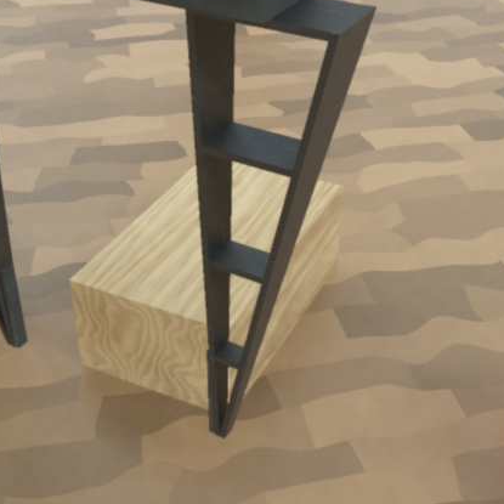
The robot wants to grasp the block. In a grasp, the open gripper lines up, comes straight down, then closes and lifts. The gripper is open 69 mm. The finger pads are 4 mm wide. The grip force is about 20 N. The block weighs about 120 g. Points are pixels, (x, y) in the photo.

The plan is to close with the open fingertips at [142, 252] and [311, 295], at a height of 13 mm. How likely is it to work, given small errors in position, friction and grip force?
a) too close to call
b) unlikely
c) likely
c
